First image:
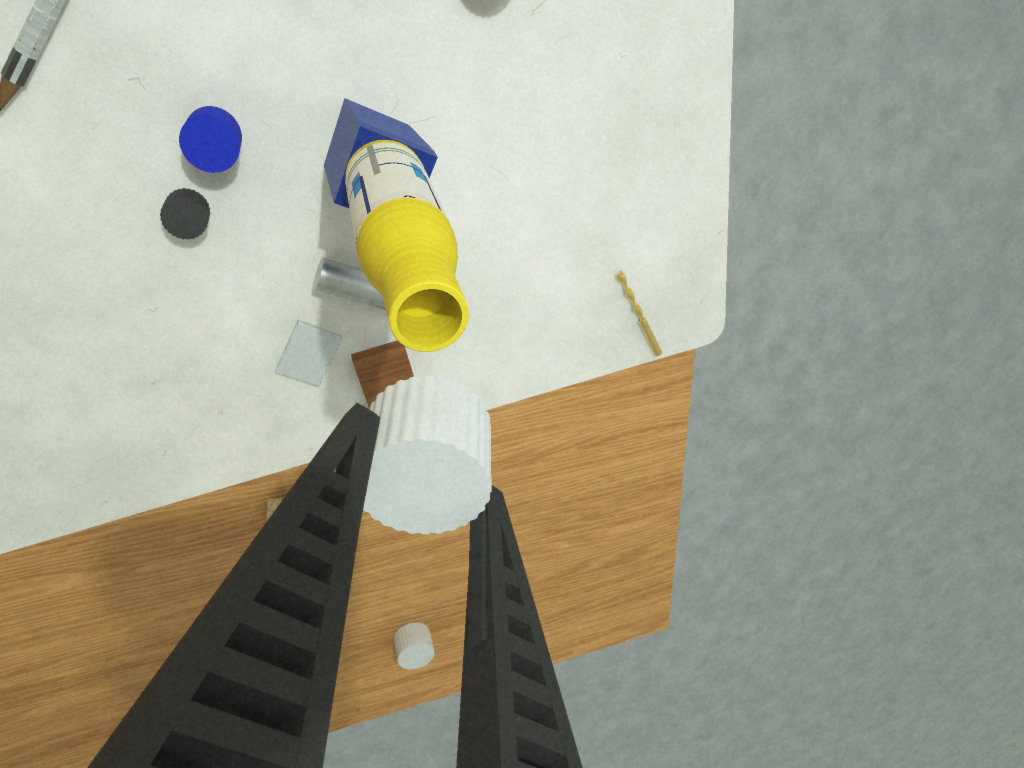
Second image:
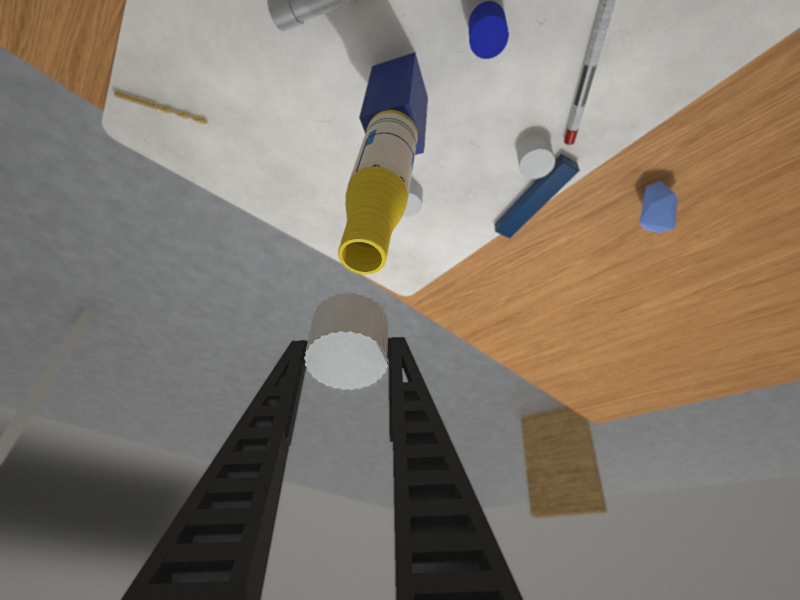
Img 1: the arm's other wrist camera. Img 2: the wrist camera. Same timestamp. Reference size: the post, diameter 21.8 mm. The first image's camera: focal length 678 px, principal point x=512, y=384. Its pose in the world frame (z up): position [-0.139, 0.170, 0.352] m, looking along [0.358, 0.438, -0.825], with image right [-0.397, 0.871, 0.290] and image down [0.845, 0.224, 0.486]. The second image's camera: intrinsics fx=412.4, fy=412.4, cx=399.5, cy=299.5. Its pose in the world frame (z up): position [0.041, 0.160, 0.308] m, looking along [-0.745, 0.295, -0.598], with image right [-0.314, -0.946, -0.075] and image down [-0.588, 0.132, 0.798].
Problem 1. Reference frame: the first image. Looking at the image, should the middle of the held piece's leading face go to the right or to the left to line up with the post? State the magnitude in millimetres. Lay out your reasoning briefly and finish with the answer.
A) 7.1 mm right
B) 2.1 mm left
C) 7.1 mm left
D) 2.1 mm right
Leading end at x=429, y=424, post at x=429, y=318
Gap along the axis ≈ 42.4 mm
Pushed straight on, it lands at x=405, y=329
Its miss has a component of 26.4 px to the left
Scale that way ≈ 3.71 px/mm
Offset = 26.4 / 3.71 = 7.1 mm
=> A
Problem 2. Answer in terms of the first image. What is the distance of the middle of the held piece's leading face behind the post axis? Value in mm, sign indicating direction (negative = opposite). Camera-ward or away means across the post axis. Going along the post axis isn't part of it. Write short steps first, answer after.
The first image: leading end at x=429, y=424, post at x=429, y=318
The second image: leading end at x=350, y=322, post at x=361, y=257
Let g be the gap along the axis, d the offset away from the first image's camera, and s the offset to the right in the first image
s ≈ -7.1 mm
In the first image it looks 22.3 mm out along the axis: 0.51 g + 0.86 d + 0.03 s = 22.3
In the second image it looks 24.0 mm out along the axis: 0.69 g - 0.28 d + 0.67 s = 24.0
Solving: g = 42.2 mm, d = 1.2 mm
=> 1.2
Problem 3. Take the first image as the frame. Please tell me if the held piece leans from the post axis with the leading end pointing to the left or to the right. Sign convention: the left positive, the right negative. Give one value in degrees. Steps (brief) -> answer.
Leading end at x=429, y=424
10 mm back along its center line: x=426, y=456
If it were straight, that would be at x=436, y=453
The difference has a component of 10.7 px to the left
At about 4.8 px/mm, that's 10.7 / 4.8 = 2.2 mm
Its tail end leans asin(2.2 / 10) = 13° that way, so its leading end points to the right
=> -13
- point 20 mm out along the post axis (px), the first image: x=442, y=358
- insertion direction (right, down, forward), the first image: [-0.25, -0.56, 0.79]
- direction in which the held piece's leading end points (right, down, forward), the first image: [-0.03, -0.61, 0.79]
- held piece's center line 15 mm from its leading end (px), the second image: x=347, y=352
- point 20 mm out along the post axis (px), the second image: x=353, y=289
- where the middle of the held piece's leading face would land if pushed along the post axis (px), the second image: x=368, y=246
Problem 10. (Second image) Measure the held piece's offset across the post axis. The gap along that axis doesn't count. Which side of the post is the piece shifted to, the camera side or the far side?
The camera side, 7.0 mm.
